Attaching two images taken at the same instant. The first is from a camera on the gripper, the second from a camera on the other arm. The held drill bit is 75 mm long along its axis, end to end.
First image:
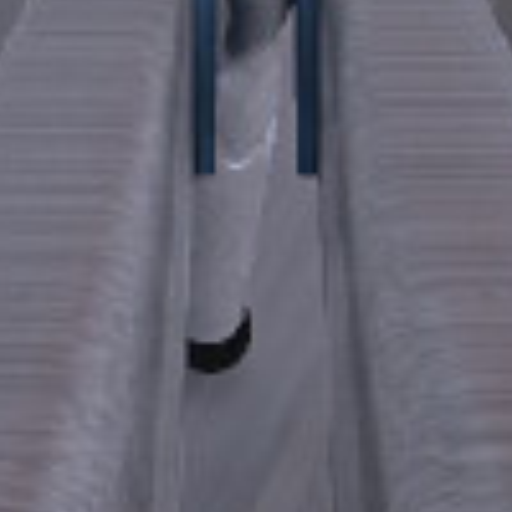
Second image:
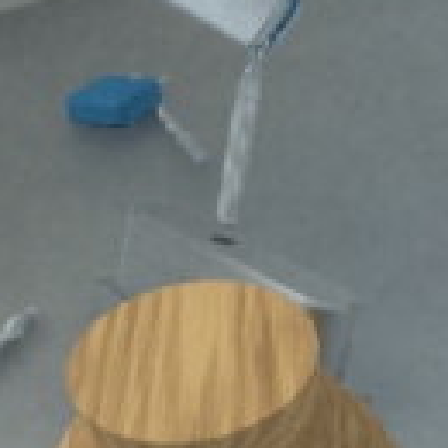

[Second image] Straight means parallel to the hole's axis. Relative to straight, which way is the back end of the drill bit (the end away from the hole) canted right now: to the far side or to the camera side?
Camera side
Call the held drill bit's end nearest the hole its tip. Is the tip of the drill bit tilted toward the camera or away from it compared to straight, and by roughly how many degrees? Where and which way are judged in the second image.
Away from the camera, 2.6°
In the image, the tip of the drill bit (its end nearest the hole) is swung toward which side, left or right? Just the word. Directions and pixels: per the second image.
right
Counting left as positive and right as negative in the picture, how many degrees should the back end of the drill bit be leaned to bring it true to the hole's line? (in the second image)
-2.5°
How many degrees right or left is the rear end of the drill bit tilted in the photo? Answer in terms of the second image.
2.5° left.
